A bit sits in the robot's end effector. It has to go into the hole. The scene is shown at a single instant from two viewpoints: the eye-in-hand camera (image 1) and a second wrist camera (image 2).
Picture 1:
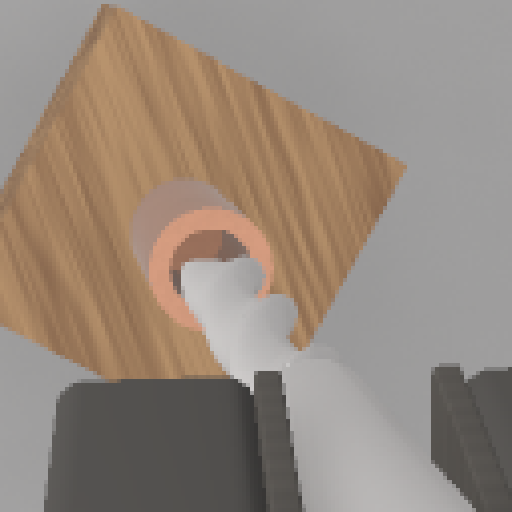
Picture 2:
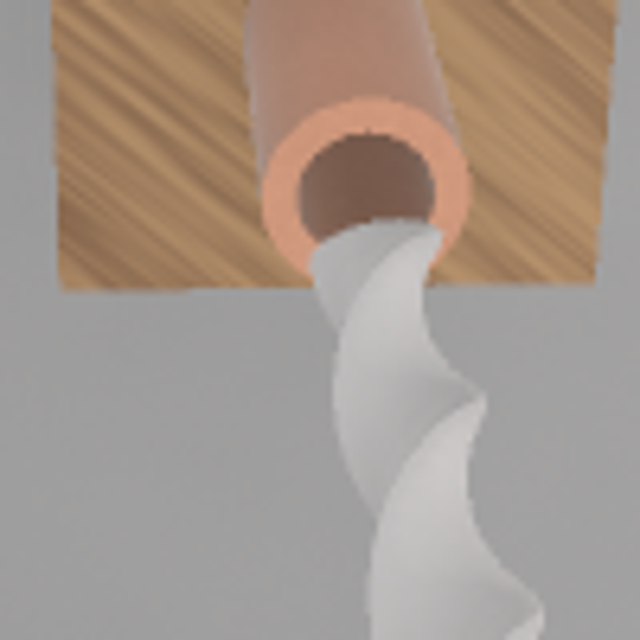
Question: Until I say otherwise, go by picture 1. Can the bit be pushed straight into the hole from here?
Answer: Yes. It's lined up and straight, so slide it straight in.
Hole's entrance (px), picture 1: (211, 269)
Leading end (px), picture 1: (220, 280)
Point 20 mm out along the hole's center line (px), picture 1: (237, 305)
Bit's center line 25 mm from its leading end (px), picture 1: (254, 329)
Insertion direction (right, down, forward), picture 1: [-0.08, -0.10, 0.99]
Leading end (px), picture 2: (376, 249)
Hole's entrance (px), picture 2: (366, 196)
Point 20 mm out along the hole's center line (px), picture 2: (395, 350)
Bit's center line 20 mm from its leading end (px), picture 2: (412, 414)
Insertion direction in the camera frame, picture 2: [-0.02, -0.51, 0.86]
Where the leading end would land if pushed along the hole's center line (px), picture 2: (366, 199)
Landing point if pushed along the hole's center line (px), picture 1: (212, 268)

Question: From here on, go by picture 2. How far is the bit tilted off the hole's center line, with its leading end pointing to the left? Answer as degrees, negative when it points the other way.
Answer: 1
